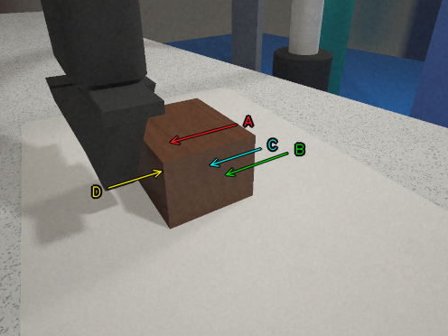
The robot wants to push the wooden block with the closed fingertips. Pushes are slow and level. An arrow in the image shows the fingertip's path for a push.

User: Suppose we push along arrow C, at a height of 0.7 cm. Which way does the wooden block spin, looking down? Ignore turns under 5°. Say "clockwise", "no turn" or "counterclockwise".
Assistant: no turn
